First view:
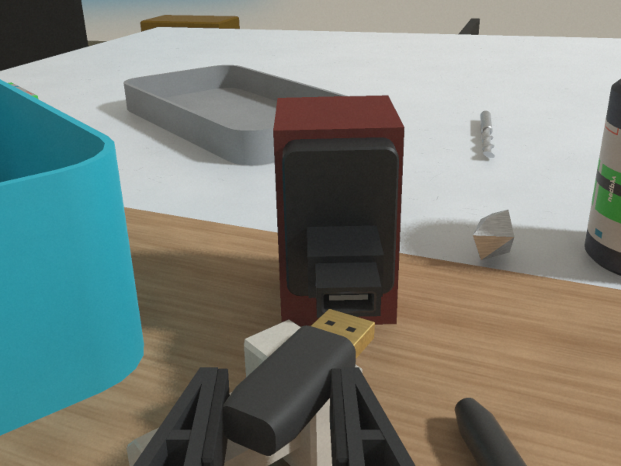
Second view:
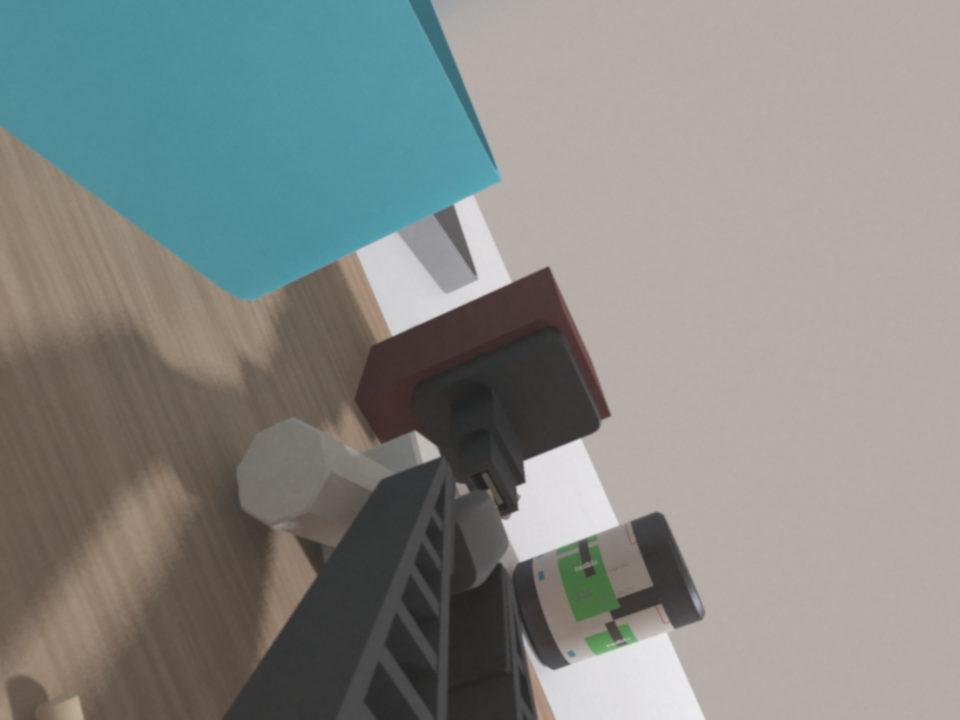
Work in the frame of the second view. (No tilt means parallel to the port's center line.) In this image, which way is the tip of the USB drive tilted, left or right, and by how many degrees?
Right, 10 degrees

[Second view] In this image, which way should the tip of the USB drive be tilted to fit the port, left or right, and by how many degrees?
Left, 10 degrees

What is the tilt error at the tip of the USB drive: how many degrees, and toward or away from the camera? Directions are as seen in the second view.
29° away from the camera
